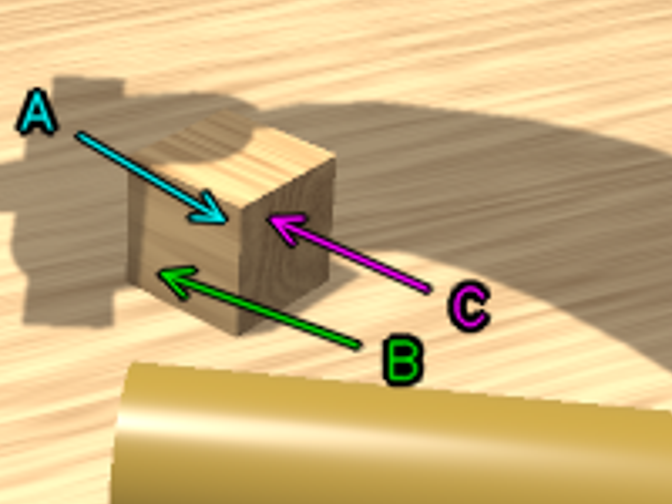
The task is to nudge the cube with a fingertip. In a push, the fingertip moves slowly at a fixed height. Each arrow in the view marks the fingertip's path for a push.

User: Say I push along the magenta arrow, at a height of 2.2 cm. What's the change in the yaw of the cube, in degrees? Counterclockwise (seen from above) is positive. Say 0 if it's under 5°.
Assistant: 0
